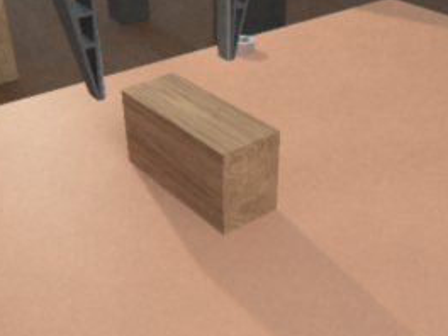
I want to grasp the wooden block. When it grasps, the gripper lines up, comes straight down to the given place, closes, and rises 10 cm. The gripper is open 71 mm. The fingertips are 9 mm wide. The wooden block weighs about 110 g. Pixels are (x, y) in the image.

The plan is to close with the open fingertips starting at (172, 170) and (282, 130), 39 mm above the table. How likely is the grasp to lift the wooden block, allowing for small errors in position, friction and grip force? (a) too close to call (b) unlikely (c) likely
c
